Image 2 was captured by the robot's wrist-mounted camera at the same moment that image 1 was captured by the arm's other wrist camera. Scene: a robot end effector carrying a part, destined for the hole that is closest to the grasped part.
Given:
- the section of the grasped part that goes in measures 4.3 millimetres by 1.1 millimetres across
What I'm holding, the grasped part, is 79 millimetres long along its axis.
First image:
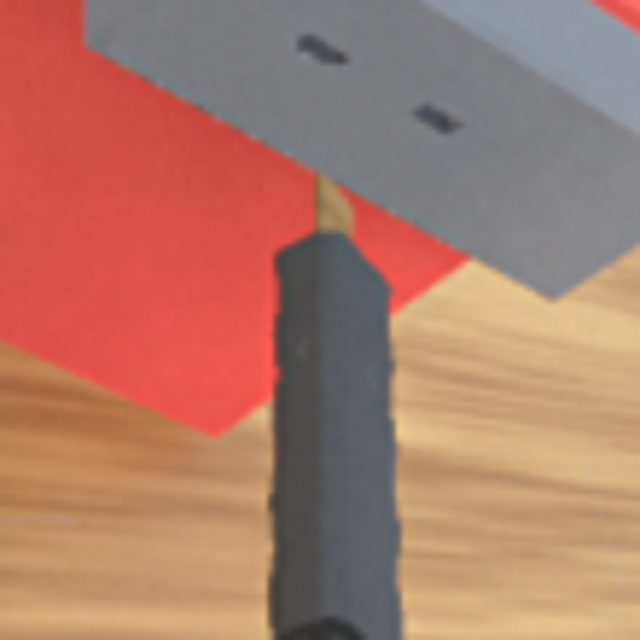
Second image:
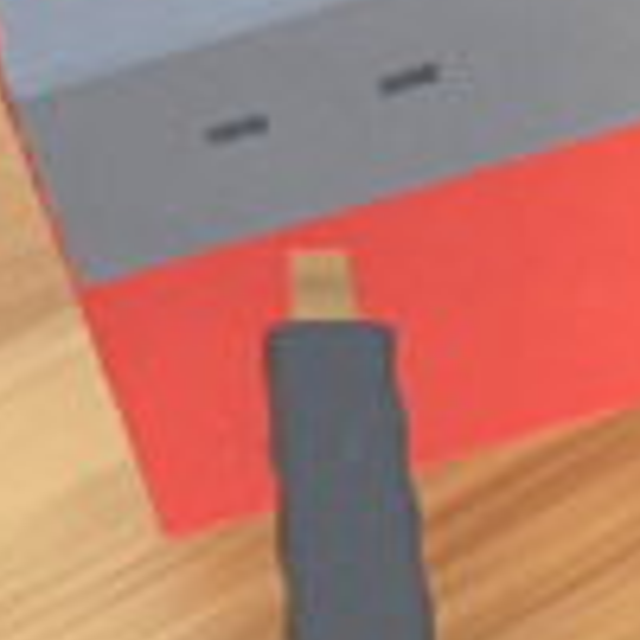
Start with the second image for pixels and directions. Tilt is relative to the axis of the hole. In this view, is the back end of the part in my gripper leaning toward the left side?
Yes

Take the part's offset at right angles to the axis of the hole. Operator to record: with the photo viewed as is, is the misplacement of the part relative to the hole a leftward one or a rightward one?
Rightward

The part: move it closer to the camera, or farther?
Closer

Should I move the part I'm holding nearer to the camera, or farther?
I should move it nearer.

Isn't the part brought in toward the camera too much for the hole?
No

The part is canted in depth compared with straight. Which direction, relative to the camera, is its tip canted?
Away from the camera

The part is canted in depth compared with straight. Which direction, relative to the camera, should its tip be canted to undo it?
Toward the camera

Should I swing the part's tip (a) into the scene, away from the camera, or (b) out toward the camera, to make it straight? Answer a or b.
b
